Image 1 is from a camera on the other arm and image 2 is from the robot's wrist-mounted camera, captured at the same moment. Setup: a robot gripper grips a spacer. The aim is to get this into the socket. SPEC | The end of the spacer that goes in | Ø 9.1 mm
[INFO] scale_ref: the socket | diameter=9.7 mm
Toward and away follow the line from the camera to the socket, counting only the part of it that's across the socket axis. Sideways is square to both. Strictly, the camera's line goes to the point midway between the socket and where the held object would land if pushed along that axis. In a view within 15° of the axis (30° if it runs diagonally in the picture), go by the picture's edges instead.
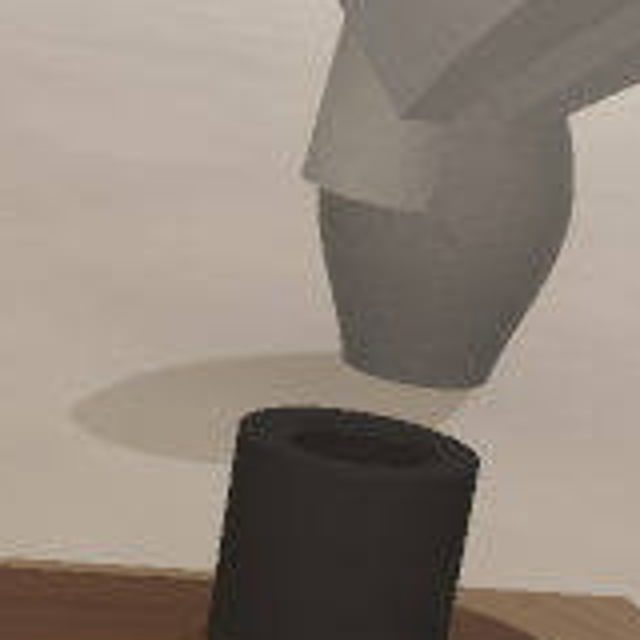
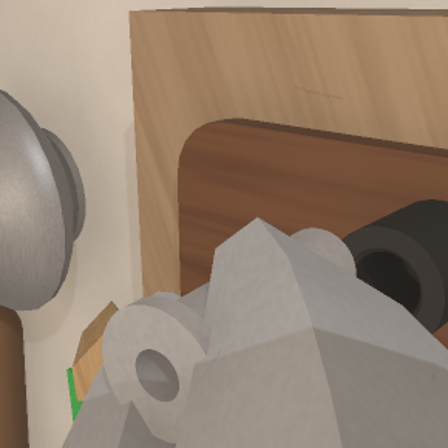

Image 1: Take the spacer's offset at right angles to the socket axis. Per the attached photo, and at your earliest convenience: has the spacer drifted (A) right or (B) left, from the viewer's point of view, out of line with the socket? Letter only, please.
B
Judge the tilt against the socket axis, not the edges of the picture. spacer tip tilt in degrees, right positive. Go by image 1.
-6
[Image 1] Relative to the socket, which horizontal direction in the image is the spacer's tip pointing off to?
Left
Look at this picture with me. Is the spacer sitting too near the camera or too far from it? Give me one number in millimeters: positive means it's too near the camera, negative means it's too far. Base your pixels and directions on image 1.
-7.6 mm
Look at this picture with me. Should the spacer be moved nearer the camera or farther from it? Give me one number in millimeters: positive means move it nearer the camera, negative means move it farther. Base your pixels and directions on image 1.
+7.6 mm
